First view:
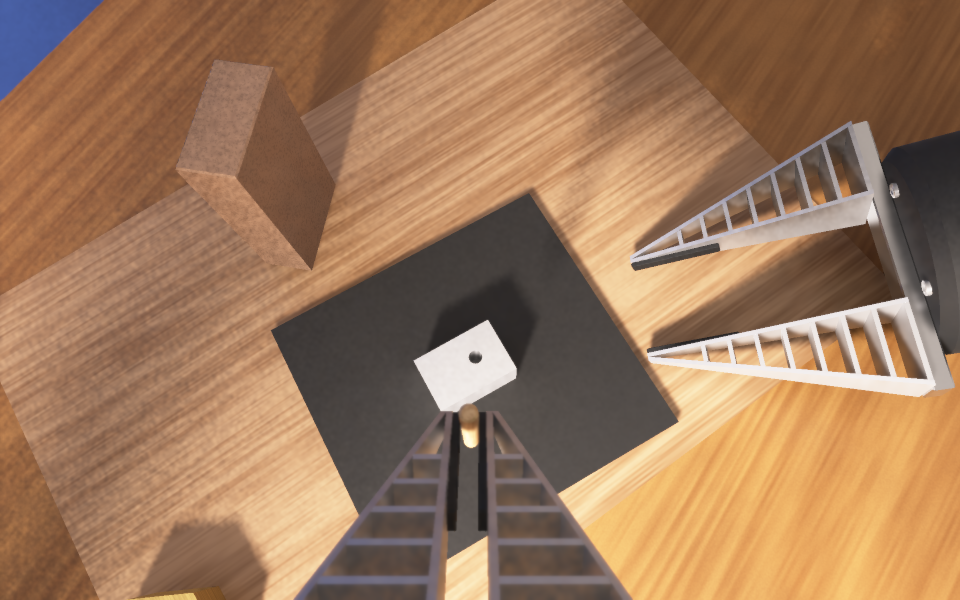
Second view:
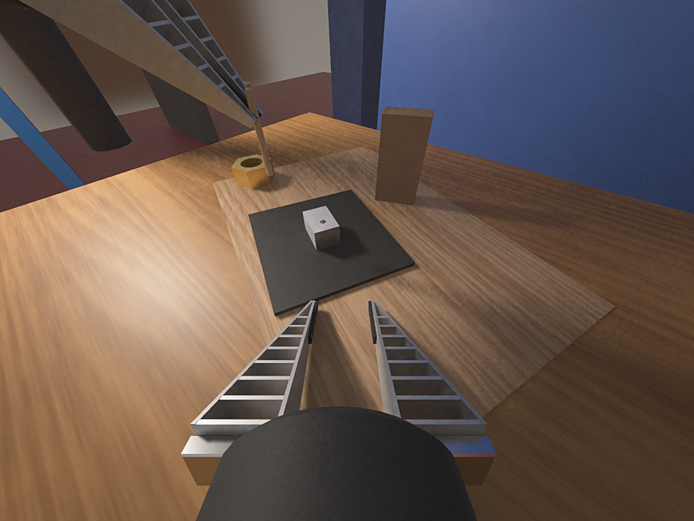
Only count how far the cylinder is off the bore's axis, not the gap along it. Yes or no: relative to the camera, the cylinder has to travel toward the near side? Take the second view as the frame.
Yes

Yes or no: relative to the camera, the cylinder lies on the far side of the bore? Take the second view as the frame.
Yes

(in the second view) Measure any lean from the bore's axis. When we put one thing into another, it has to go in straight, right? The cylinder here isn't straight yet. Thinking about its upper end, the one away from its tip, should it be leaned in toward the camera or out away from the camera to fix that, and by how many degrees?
Out away from the camera, 3 degrees.

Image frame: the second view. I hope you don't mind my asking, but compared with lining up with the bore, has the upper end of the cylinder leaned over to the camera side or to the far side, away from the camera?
Camera side

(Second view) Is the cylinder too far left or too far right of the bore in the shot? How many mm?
Left, 31.3 mm

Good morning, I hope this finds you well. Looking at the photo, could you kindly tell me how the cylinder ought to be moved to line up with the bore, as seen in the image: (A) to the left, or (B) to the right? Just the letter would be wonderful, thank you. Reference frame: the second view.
B

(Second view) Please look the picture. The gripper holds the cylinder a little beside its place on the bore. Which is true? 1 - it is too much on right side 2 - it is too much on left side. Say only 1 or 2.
2
